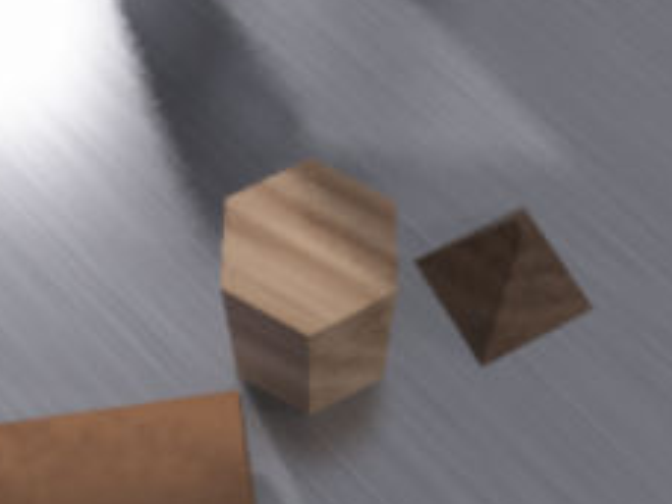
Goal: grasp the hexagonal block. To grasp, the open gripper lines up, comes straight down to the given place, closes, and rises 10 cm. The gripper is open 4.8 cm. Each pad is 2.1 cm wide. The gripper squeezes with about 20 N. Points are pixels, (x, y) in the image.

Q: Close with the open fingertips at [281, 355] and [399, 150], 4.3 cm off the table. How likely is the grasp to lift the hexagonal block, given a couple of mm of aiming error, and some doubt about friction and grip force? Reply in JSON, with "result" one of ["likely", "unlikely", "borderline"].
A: {"result": "borderline"}
